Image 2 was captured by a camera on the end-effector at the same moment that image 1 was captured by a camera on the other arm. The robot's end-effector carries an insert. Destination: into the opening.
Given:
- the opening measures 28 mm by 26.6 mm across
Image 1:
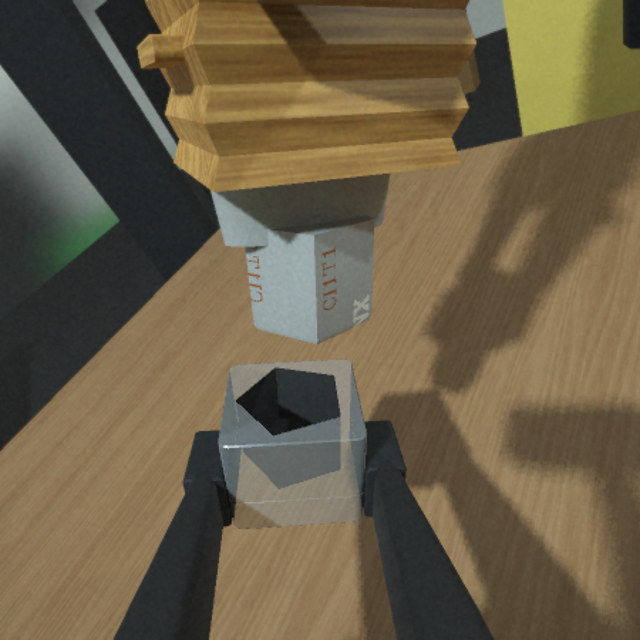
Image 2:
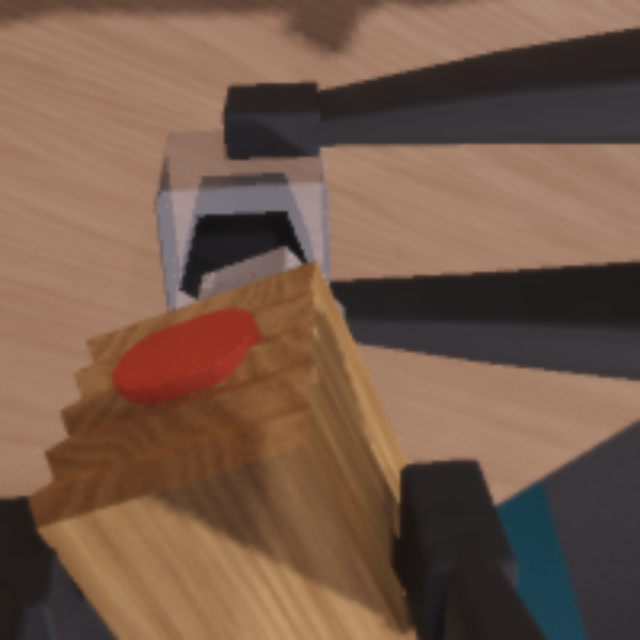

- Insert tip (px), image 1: [311, 317]
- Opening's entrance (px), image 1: [291, 397]
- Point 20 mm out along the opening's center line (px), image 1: [287, 331]
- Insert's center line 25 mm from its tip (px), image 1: [306, 200]
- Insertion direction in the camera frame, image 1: [0.02, 0.83, 0.56]
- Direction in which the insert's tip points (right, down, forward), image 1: [0.03, 0.86, 0.51]
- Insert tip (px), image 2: [269, 307]
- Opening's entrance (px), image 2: [246, 267]
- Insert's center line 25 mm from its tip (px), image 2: [260, 389]
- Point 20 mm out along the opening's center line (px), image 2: [245, 318]
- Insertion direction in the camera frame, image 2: [-0.02, -0.55, 0.83]
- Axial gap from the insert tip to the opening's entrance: 26.0 mm
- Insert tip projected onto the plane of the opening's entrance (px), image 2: [267, 240]
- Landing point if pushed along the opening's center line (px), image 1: [314, 407]
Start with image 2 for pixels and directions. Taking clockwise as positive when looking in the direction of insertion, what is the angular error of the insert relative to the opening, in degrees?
-20°
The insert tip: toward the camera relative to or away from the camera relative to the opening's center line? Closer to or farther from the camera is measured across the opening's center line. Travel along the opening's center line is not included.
Toward
